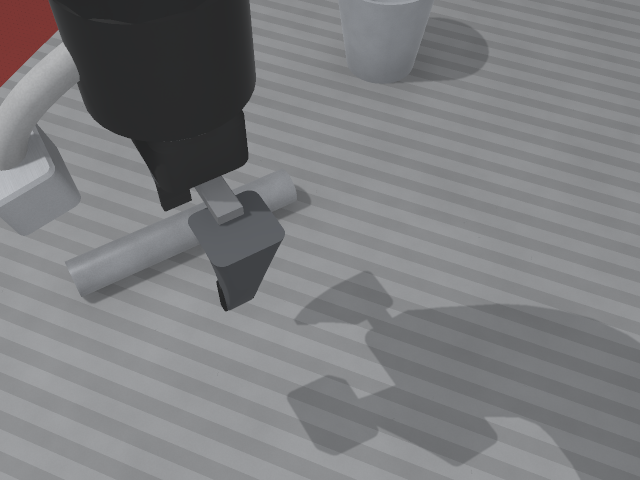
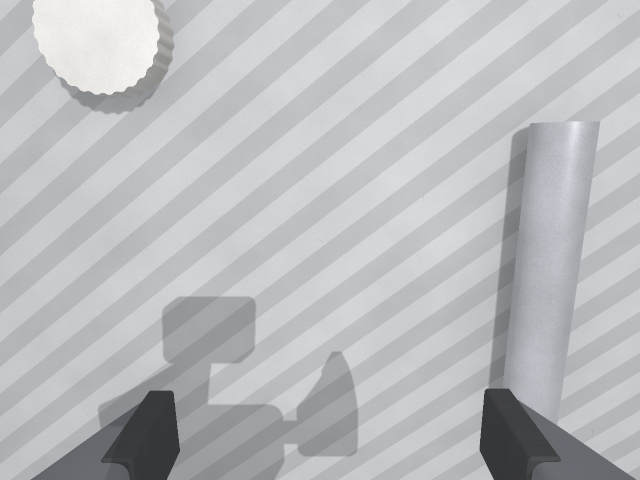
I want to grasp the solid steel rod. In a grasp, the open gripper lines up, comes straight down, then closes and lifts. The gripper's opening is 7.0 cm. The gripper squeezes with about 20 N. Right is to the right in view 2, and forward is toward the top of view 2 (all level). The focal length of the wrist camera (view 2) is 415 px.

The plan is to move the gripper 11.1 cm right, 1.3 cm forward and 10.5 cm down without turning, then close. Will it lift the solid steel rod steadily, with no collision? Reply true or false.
false
